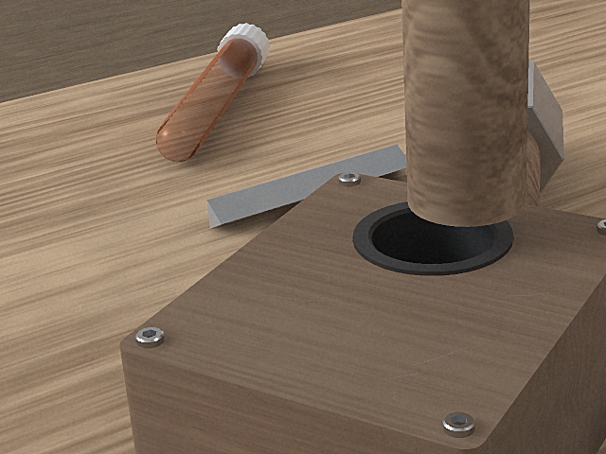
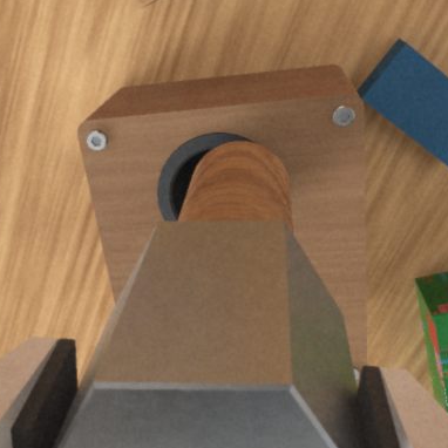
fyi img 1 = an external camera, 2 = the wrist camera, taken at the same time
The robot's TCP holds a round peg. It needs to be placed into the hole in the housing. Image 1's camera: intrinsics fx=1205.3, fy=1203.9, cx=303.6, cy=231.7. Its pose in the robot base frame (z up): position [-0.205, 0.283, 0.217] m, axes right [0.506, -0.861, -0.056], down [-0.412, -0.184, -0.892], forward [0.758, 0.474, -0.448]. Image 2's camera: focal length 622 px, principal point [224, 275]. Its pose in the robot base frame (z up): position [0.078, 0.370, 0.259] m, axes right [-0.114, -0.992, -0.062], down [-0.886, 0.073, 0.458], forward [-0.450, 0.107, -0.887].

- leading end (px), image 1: [466, 200]
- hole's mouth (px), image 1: [432, 233]
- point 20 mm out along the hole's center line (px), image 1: [431, 152]
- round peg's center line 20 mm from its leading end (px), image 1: [466, 117]
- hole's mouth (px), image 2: [220, 197]
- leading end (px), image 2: [240, 189]
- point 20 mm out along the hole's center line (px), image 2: [215, 224]
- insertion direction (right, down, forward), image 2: [0.06, -0.46, 0.89]
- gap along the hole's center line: 7.7 mm
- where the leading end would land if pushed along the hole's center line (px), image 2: [241, 180]
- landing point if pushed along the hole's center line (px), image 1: [466, 230]

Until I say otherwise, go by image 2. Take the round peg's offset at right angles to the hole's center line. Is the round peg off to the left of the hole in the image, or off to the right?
It's off to the right.

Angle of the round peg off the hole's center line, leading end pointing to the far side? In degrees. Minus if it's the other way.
-1

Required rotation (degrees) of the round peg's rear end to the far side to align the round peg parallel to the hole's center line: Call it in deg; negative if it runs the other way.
-1

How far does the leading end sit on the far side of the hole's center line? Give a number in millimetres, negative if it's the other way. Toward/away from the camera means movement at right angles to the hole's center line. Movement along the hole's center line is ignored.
-5.9
